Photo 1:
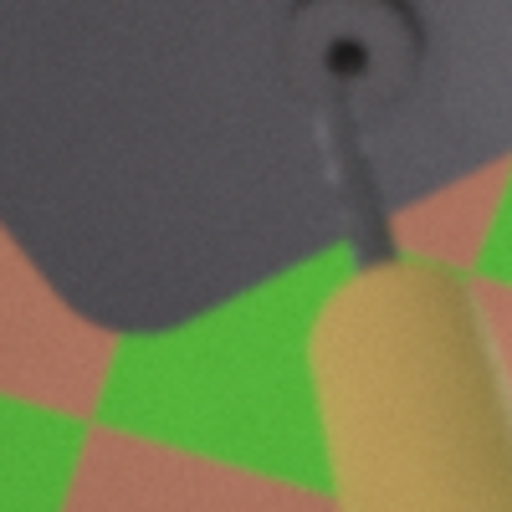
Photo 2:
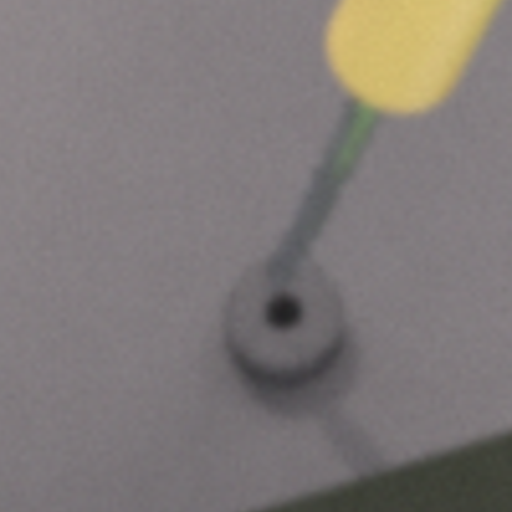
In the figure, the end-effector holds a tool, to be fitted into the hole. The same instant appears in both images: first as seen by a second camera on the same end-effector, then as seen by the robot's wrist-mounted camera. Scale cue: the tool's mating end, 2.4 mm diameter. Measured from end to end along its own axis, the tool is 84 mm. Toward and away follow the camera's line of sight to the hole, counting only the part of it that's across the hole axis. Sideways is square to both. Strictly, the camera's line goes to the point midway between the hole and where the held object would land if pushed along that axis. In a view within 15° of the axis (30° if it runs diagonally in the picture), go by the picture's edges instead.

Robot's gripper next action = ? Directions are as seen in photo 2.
Swing the tool's tail end 16° left, pivoting on its leading end. Shift the tool 0.8 mm right. Then slide it straight in.
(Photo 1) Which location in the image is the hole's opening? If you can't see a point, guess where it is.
(347, 58)
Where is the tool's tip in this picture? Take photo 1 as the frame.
(327, 81)
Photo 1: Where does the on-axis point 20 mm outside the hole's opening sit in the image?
(287, 230)
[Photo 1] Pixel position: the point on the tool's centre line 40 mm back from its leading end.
(426, 438)
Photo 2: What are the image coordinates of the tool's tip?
(271, 292)
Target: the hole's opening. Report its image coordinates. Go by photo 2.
(283, 310)
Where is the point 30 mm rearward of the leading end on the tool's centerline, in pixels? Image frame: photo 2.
(386, 65)
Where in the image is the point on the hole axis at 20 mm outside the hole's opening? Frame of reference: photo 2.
(271, 165)
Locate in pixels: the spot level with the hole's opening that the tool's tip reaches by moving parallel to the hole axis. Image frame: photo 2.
(272, 311)
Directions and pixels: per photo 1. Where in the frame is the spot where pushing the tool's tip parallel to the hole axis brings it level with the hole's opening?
(334, 61)
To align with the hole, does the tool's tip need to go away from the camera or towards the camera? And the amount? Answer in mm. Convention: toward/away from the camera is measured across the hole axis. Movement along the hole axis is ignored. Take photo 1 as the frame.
towards, 0.4 mm
